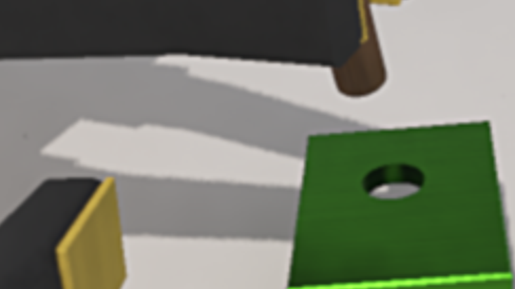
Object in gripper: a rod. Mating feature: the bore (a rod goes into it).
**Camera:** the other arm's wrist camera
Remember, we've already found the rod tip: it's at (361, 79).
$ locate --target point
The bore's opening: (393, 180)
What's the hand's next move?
Tilt the rod's upper end 6 deg right and 14 deg farther from the camera, pivoting on its tip. Move the rod 3.4 mm right and 2.3 mm farther from the camera. Then guide it straight in.

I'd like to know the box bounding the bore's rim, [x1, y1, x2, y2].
[361, 163, 425, 198]

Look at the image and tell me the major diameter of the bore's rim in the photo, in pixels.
64

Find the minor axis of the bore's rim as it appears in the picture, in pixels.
34

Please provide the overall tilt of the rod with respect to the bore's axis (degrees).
15

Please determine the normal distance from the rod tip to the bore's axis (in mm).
4.1
